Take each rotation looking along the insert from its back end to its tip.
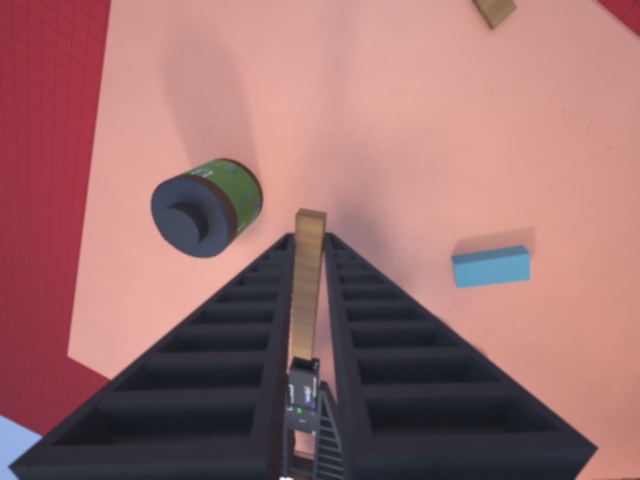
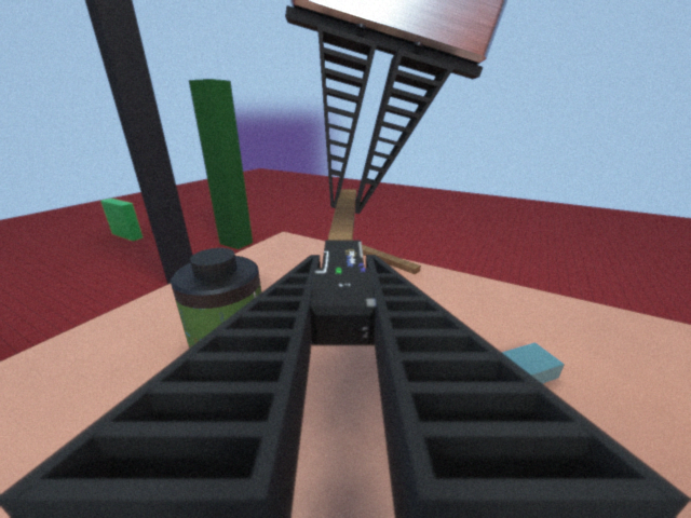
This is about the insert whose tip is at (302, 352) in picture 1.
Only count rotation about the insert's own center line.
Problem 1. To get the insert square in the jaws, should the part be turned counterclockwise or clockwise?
Counterclockwise
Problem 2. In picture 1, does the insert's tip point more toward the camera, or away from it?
Away
